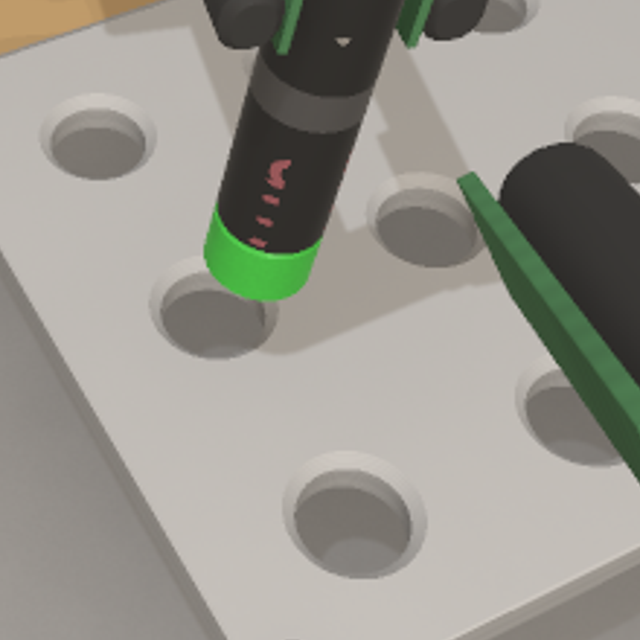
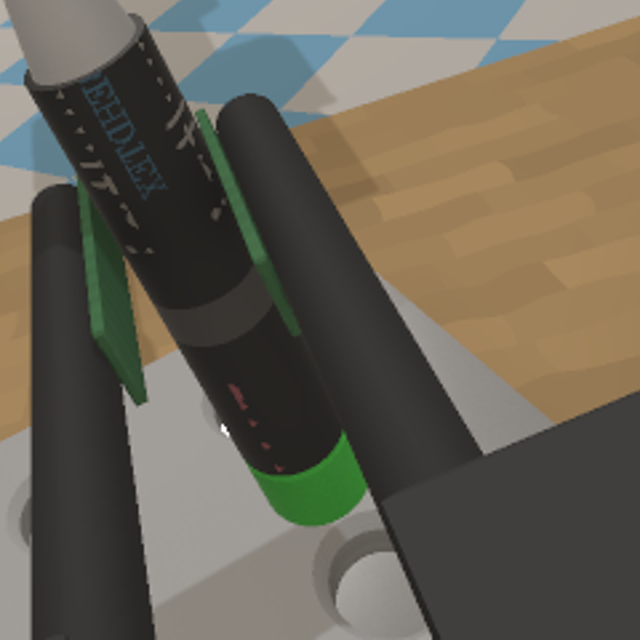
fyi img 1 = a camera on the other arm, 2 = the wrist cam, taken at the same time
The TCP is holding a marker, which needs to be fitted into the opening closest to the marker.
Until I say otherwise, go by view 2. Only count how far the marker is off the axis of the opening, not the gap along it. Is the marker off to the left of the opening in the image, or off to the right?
It's off to the left.
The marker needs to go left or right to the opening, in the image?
Right
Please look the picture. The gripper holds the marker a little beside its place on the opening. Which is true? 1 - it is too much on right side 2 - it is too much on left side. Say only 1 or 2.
2
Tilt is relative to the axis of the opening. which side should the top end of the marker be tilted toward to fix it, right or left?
right
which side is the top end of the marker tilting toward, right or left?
left
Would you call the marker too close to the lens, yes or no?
No
